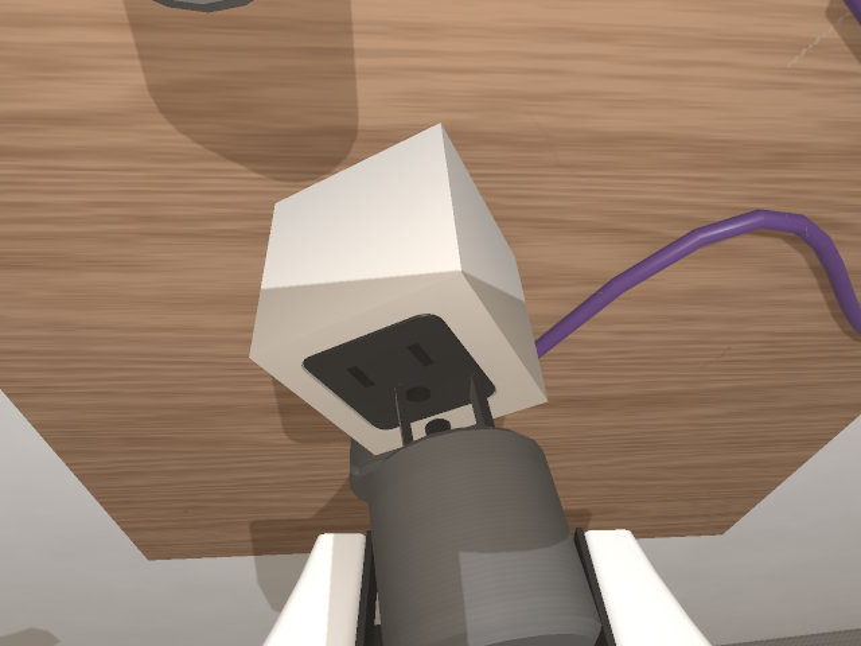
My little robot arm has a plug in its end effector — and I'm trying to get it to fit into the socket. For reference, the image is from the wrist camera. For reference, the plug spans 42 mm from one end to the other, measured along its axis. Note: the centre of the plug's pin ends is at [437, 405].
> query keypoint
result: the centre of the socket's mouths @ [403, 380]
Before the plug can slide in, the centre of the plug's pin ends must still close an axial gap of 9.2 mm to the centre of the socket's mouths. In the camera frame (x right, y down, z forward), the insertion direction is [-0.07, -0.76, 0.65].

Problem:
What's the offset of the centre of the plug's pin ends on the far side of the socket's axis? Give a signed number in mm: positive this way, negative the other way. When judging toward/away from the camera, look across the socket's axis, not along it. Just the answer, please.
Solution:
-5
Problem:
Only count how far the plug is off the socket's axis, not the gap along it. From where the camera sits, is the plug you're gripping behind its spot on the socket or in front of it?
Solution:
In front
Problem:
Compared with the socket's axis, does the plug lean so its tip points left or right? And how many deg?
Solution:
left, 6°
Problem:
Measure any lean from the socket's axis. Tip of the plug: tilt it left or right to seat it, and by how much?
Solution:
Right by 6°
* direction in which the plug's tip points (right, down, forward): [-0.17, -0.73, 0.66]
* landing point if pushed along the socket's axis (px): [433, 363]
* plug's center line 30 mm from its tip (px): [474, 582]
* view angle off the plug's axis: 57°
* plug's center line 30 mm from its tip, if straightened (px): [452, 586]
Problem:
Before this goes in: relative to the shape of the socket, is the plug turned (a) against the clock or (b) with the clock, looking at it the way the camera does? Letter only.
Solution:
b
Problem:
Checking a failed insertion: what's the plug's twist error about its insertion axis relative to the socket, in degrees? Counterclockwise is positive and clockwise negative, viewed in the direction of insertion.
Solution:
-27°
